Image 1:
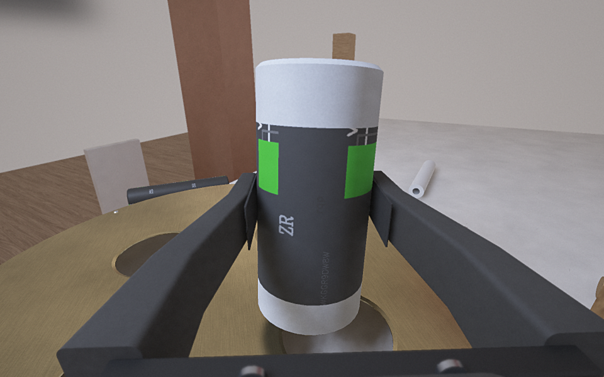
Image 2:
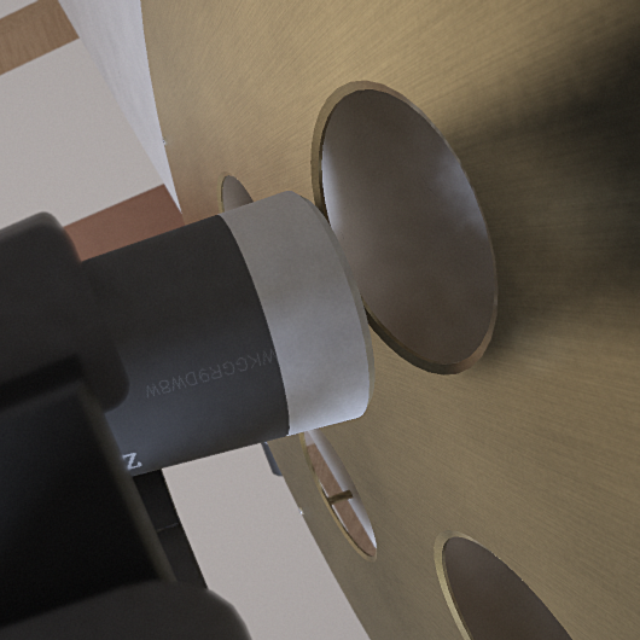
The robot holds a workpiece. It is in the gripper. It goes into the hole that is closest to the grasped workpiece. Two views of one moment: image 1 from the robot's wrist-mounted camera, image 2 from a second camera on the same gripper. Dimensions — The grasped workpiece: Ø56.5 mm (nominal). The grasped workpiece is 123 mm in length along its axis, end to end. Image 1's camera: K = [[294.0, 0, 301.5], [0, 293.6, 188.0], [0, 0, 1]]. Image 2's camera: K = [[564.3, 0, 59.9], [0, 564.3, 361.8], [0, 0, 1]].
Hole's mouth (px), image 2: (384, 235)
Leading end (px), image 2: (324, 302)

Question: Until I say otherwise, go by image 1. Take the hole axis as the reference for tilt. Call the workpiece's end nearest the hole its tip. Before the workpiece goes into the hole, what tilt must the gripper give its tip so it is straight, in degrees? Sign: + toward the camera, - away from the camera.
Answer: -6°
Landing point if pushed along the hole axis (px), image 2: (369, 285)
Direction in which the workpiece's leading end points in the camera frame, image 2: [0.94, -0.29, -0.20]
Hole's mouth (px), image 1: (336, 329)
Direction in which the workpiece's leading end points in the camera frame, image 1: [-0.03, 0.96, 0.28]

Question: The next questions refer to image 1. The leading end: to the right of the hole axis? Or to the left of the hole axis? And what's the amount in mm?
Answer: Left, 16.0 mm
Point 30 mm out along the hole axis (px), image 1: (338, 286)
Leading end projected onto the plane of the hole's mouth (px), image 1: (308, 314)
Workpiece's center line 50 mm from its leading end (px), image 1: (312, 217)

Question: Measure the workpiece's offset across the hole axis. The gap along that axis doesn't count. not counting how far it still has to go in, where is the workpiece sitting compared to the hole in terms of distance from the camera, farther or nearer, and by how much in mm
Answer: farther, 9.4 mm

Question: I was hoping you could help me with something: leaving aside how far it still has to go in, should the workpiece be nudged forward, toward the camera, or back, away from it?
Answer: forward
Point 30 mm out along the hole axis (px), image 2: (248, 289)

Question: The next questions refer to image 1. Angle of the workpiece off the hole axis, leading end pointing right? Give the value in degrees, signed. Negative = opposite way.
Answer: -2

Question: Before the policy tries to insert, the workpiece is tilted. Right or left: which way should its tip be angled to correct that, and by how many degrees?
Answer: Right, 2 degrees
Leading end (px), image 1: (308, 300)
